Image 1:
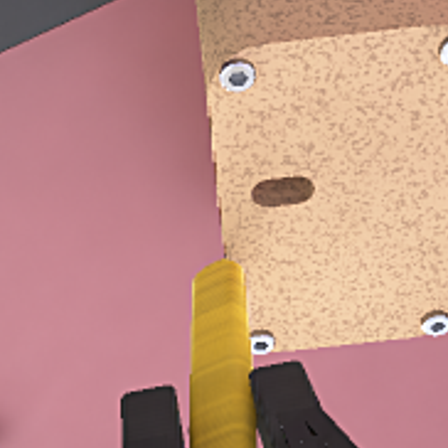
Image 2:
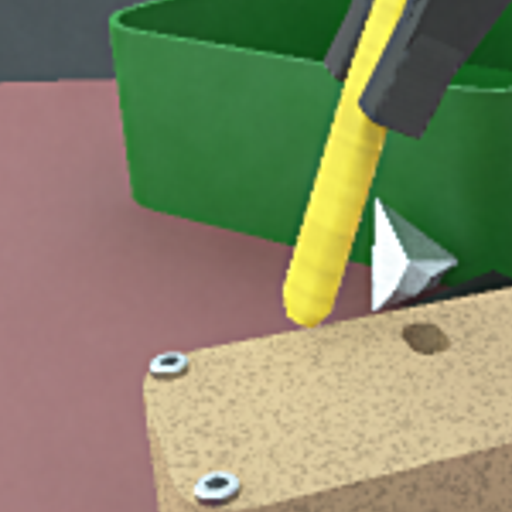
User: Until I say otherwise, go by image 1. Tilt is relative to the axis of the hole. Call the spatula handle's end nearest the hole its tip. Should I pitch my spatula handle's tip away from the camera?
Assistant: No.
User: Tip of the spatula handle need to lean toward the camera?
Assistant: Yes
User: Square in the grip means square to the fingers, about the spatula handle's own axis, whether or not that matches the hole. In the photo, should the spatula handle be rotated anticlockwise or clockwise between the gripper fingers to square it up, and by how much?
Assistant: It should be rotated 19° clockwise between the fingers.
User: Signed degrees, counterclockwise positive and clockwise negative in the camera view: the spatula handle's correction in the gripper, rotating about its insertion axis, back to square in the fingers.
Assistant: -19°
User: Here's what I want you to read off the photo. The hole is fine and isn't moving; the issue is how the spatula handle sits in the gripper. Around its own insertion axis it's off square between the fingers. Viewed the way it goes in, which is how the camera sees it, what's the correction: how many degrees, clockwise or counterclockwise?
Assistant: 19 degrees clockwise
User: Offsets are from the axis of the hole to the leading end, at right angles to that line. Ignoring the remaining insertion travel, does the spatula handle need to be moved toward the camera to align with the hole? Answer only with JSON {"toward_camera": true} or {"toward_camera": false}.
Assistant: {"toward_camera": true}
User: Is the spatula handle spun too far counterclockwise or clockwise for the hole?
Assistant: Counterclockwise
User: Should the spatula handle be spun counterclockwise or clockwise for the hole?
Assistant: Clockwise
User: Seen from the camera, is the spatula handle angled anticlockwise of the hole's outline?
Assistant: Yes
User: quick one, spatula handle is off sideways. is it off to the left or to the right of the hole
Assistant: to the left
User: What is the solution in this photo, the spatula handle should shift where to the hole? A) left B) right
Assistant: B
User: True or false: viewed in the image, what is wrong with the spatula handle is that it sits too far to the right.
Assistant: False
